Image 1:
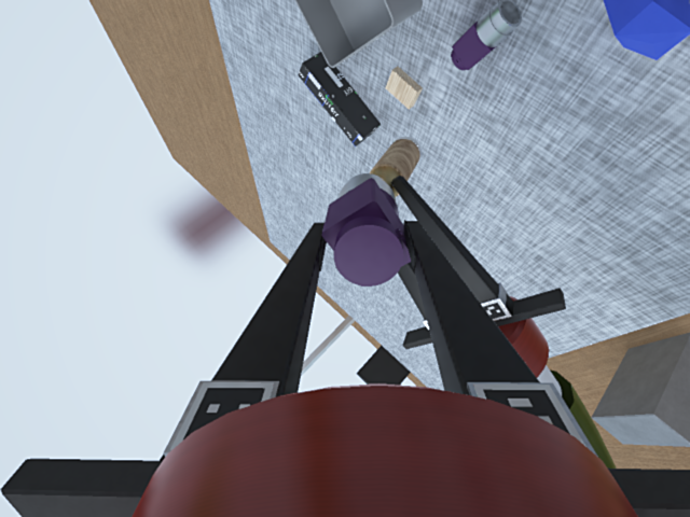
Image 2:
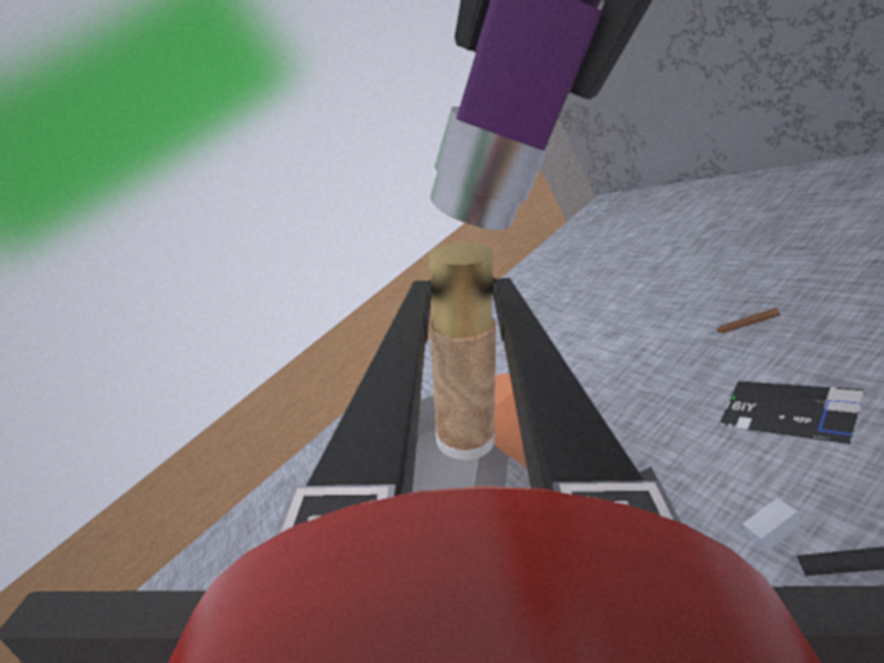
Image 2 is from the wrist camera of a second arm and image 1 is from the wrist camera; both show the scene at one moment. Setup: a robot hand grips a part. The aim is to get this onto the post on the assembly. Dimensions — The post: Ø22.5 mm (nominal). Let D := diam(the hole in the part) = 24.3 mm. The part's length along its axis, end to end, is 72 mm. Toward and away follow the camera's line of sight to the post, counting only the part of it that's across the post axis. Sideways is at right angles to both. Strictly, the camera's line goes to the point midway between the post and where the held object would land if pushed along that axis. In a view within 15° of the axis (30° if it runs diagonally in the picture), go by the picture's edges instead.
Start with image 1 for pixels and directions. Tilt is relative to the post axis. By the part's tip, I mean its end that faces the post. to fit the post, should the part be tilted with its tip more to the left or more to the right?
right
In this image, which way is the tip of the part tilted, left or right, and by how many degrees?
Left, 12 degrees
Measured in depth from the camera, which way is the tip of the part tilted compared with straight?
Away from the camera
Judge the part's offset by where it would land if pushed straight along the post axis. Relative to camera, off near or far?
Near
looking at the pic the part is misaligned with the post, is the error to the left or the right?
to the left
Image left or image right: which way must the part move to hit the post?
Image right
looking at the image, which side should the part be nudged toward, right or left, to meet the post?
right
